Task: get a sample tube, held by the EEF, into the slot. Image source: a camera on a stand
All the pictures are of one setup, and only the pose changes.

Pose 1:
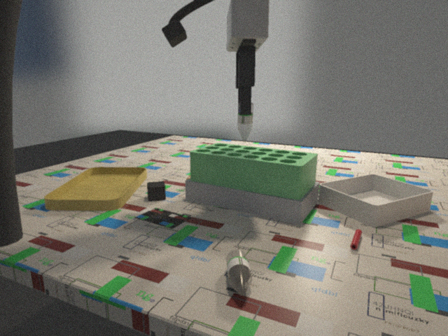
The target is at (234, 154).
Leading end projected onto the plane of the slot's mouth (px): (244, 155)

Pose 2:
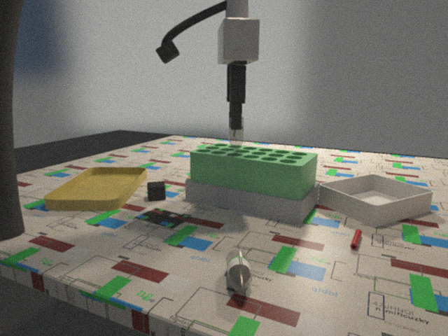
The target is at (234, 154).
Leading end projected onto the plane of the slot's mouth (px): (235, 153)

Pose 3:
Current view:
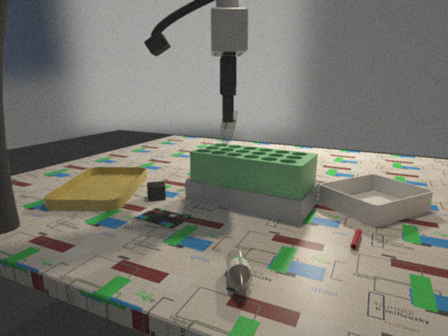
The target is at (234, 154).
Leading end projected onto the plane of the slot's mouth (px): (224, 154)
